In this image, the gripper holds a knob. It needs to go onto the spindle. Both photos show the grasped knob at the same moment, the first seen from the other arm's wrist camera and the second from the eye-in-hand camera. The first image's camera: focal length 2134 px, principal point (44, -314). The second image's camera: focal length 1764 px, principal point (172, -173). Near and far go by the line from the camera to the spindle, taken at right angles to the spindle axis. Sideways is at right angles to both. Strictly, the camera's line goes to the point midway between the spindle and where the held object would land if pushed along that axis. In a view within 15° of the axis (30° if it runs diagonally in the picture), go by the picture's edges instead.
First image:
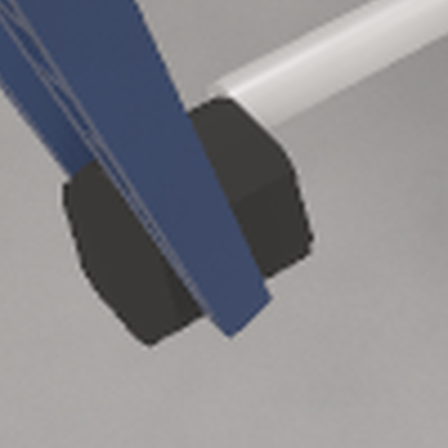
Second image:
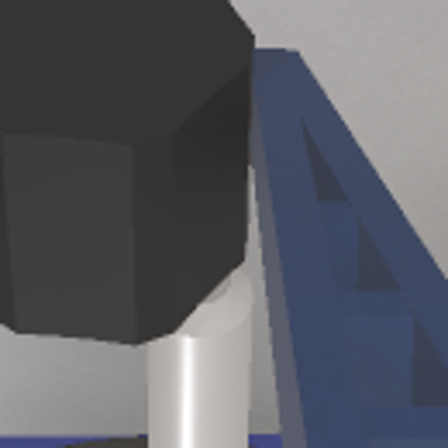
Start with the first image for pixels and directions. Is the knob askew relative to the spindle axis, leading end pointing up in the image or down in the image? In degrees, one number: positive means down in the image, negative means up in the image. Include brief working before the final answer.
Leading end at (252, 182)
10 mm back along its center line: (183, 220)
If it were straight, that would be at (183, 220)
The difference has a component of 0.2 px down in the image
At about 9.12 px/mm, that's 0.2 / 9.12 = 0.0 mm
Its back end leans asin(0.0 / 10) = 0° that way
Answer: 0

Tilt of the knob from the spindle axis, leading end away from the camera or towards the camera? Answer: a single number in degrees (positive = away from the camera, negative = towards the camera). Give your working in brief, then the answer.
If it were straight, the knob would be seen about 63° from end-on
It's seen about 63° from end-on
Its back end leans 63 - 63 = 0°
Answer: 0

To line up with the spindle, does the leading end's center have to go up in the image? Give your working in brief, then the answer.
Leading end at (252, 182), spindle at (213, 119)
Gap along the axis ≈ 0.2 mm
Pushed straight on, it lands at (253, 181)
Its miss has a component of 73.4 px down in the image
Scale that way ≈ 8.85 px/mm
Offset = 73.4 / 8.85 = 8.3 mm
Answer: yes

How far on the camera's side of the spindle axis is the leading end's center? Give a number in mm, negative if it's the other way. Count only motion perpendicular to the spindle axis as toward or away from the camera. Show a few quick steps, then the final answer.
The first image: leading end at (252, 182), spindle at (213, 119)
The second image: leading end at (100, 234), spindle at (199, 279)
Let g be the gap along the axis, d the offset away from the first image's camera, and s the offset downward in the first image
s ≈ 8.3 mm
In the first image it looks -0.6 mm out along the axis: 0.89 g + 0.45 d - 0.01 s = -0.6
In the second image it looks -7.4 mm across the axis (right is positive): 0.64 d - 0.77 s = -7.4
Solving: g = 0.2 mm, d = -1.6 mm
Answer: 1.6
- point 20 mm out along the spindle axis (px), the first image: (73, 193)
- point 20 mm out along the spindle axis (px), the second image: (202, 70)
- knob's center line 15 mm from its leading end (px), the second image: (94, 81)
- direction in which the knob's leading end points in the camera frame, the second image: [0.00, 0.83, 0.56]
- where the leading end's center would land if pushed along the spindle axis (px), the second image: (100, 235)
